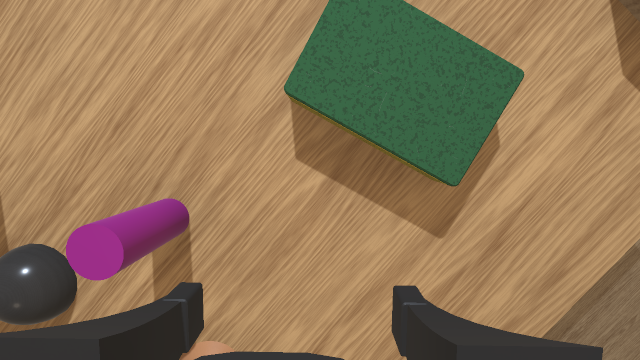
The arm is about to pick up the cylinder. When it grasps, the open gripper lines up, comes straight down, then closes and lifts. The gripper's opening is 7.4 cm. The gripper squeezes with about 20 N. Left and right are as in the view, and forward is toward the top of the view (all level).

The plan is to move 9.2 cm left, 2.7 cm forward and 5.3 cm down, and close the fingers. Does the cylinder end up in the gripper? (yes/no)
yes
